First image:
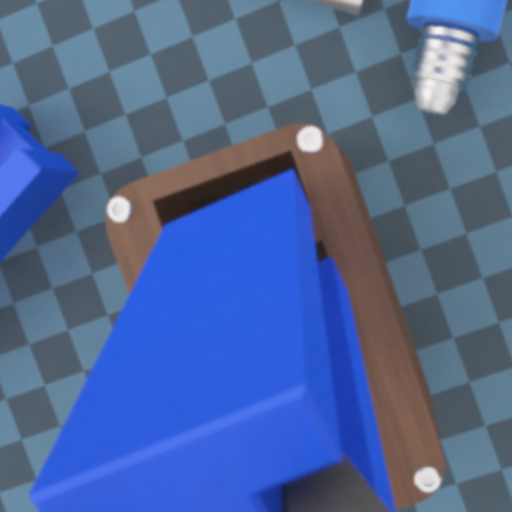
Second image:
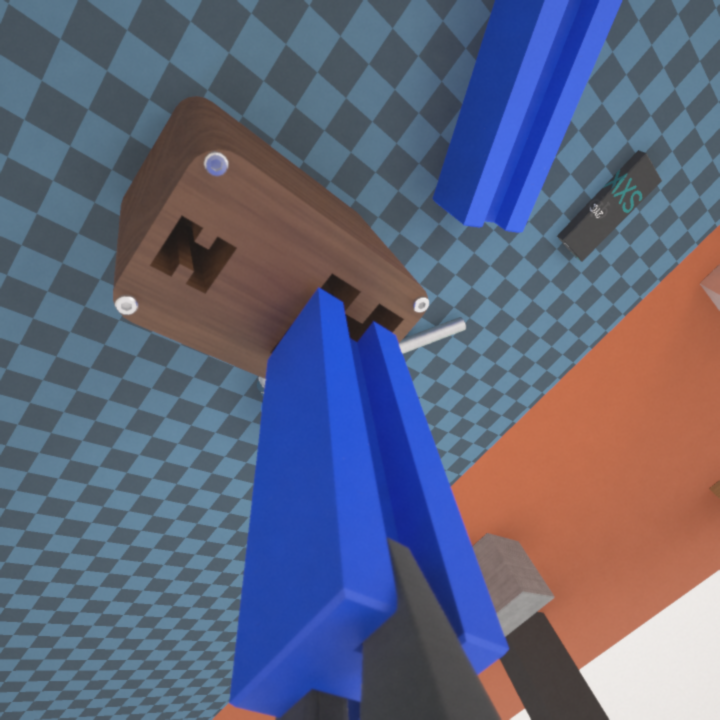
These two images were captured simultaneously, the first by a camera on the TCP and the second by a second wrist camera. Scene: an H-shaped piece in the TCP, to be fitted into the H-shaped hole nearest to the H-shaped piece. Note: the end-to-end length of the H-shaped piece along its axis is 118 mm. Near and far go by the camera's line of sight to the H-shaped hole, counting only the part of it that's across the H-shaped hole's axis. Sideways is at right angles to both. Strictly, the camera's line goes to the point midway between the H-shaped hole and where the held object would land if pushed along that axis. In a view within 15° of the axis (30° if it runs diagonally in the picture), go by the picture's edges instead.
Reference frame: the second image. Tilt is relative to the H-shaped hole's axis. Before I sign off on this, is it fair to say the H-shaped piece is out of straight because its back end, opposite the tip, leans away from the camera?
No
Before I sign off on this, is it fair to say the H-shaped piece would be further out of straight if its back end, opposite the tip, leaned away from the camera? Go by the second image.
No
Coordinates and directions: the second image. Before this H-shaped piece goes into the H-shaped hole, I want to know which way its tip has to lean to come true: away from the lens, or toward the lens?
Toward the lens
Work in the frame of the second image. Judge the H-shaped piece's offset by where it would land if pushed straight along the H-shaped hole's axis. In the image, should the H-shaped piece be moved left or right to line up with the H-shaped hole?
Right
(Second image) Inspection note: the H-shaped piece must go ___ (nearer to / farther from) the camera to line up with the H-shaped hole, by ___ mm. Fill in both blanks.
Farther from, 2 mm
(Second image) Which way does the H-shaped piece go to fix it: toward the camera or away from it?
Away from the camera, 2 mm.
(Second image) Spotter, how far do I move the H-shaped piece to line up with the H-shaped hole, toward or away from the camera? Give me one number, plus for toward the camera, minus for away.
-2 mm
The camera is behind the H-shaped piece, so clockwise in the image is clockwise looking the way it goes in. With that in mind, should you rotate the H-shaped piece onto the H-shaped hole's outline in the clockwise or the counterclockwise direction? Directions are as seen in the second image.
Rotate it in the clockwise direction.
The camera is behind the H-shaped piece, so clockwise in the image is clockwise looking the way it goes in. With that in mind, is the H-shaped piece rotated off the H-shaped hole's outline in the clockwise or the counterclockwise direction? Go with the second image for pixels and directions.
It's rotated off in the counterclockwise direction.
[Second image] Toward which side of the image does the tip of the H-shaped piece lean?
Right
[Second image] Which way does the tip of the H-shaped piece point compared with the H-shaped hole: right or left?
Right
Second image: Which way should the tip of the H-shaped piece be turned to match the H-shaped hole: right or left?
Left
